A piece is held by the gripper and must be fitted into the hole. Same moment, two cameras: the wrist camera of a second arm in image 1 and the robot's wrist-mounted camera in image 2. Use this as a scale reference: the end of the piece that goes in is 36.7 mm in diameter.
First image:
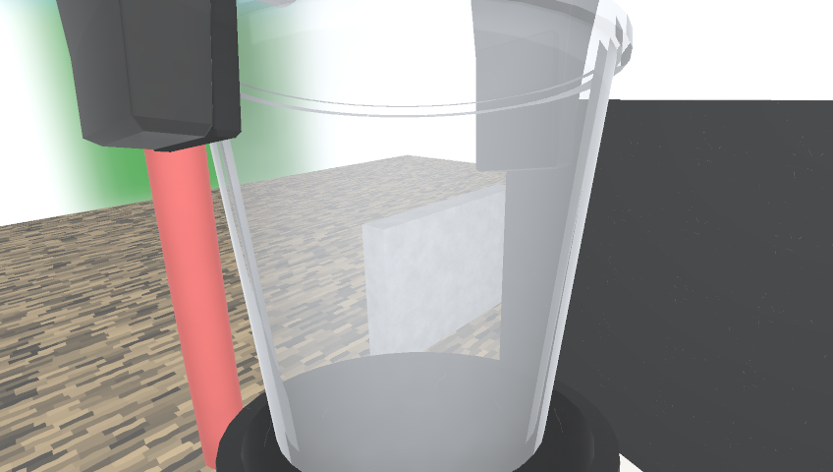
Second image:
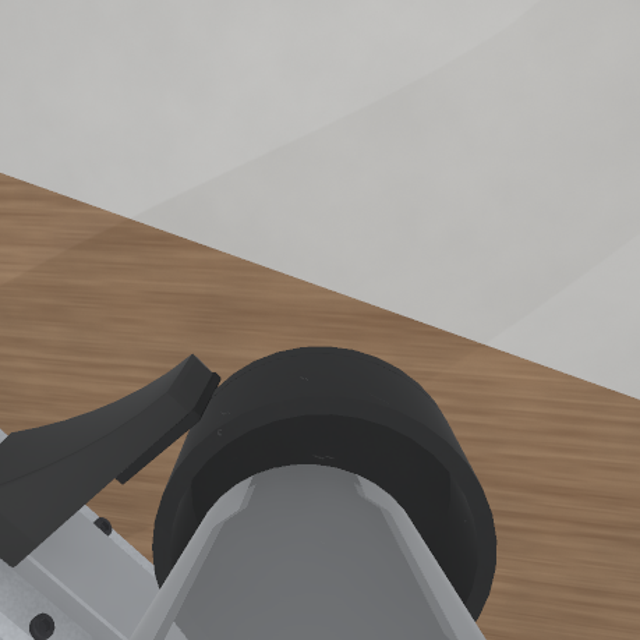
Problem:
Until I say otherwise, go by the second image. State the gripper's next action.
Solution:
It's lined up and straight, so push it straight in.

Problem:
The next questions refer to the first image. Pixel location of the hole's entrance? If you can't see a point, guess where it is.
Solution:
(418,415)

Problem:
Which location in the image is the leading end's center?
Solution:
(411,411)

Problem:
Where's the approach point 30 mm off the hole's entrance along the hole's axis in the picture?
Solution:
(415,213)

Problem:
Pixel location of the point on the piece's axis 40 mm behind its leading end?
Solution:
(407,126)

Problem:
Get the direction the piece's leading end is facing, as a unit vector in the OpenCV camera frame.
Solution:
[0.01, 1.00, 0.07]

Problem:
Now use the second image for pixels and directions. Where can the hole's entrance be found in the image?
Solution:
(322,557)

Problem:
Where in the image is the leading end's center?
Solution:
(306,571)

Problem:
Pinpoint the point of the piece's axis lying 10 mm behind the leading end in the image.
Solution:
(307,616)

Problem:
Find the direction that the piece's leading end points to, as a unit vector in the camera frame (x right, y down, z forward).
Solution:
[0.03, -0.22, 0.97]

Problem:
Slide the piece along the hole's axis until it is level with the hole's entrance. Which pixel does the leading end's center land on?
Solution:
(306,563)

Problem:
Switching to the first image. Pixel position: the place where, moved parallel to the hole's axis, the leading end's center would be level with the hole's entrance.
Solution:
(411,424)

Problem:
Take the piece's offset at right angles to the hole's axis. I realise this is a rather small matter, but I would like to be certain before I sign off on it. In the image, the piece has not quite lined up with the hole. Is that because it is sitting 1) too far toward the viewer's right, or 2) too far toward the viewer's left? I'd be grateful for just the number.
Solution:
2

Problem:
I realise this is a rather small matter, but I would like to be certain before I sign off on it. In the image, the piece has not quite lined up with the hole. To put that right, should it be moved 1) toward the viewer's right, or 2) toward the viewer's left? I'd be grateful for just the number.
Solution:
1
